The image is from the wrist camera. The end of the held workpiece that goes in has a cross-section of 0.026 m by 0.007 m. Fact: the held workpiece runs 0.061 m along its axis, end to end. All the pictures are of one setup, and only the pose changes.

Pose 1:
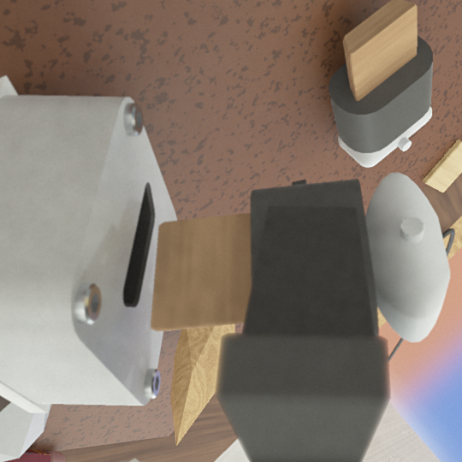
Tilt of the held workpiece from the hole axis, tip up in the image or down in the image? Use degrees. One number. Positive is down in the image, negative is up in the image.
+7
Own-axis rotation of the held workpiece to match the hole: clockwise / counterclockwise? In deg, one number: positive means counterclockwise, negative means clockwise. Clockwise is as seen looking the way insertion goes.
0
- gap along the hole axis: 5 mm

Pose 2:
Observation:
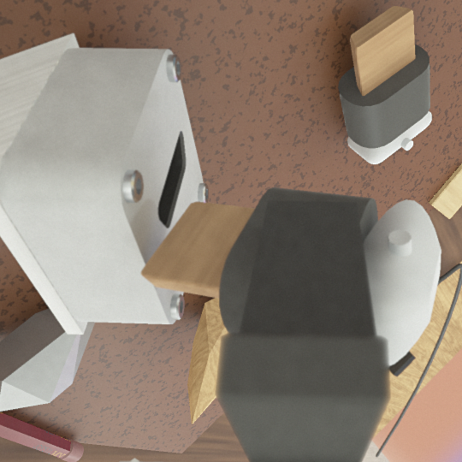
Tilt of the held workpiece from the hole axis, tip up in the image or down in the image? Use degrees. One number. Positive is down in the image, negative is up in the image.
-5
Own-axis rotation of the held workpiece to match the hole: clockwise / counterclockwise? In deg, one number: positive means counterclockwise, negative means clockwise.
+8
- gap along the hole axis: 4 mm

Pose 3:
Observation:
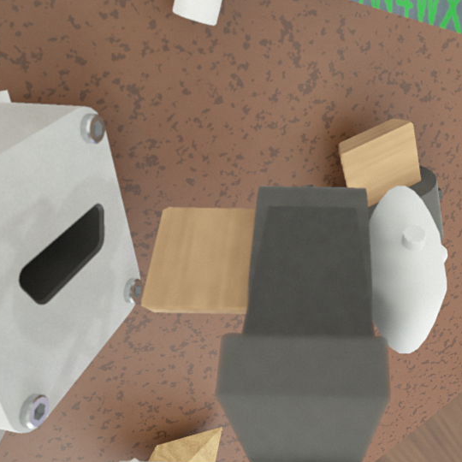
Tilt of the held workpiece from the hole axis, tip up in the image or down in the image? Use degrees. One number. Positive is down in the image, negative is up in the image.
+6
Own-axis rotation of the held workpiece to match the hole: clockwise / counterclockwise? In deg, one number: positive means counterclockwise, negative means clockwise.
-20
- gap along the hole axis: 19 mm

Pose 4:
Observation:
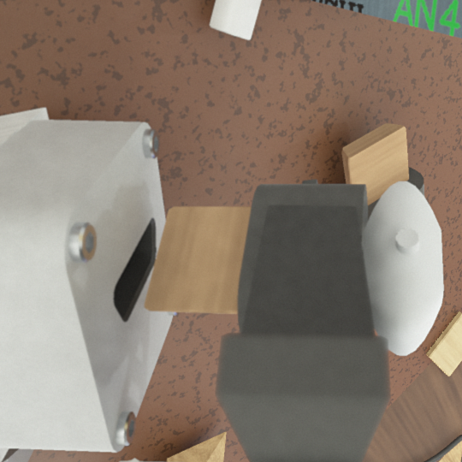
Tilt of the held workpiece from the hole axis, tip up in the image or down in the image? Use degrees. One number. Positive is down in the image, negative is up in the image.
+1
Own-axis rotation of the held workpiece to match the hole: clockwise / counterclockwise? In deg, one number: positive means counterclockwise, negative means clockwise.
-27
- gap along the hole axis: 4 mm

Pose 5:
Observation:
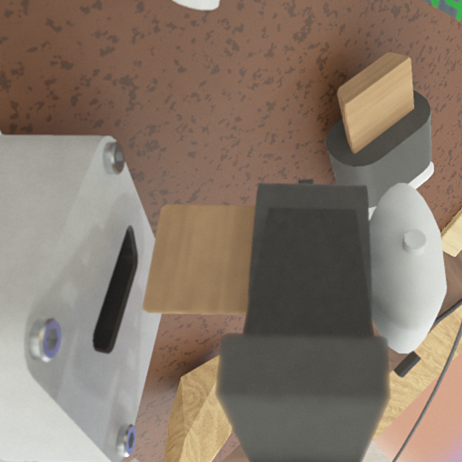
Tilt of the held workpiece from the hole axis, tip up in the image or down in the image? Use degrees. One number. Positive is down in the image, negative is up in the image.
0
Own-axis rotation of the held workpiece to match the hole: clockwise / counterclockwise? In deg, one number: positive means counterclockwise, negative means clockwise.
-8
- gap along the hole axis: 7 mm

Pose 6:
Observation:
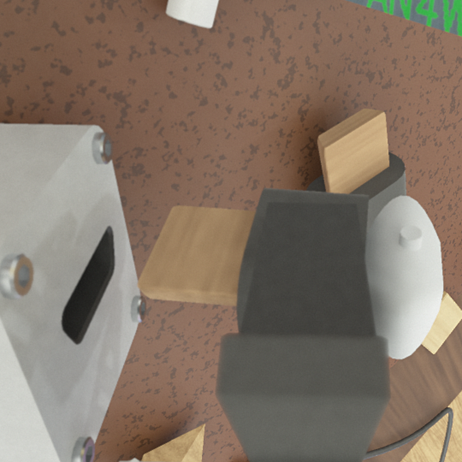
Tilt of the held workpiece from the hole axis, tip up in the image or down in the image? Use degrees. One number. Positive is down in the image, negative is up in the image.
-4
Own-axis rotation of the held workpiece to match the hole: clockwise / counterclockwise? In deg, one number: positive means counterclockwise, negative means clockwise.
-7
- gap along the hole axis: 11 mm

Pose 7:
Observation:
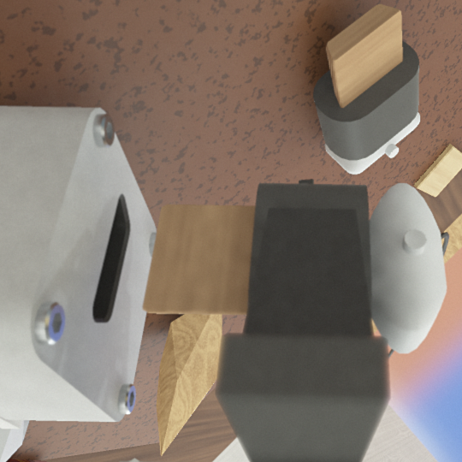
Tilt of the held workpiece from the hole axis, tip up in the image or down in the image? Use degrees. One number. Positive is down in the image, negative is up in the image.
0
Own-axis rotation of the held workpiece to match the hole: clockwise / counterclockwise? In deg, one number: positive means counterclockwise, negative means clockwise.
0
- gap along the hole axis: 9 mm

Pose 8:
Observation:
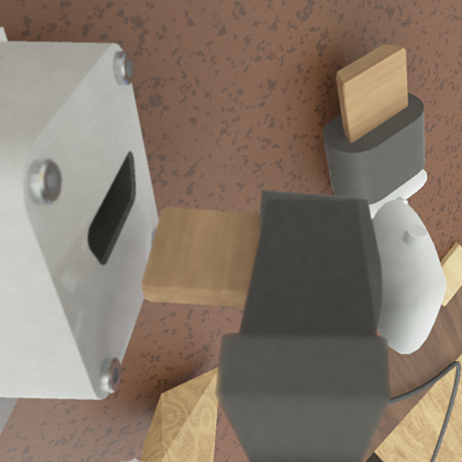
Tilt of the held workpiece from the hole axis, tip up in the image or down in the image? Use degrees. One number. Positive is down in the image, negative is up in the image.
-3
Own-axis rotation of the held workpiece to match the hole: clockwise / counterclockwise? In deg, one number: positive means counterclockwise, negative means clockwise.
+1
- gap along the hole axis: 6 mm
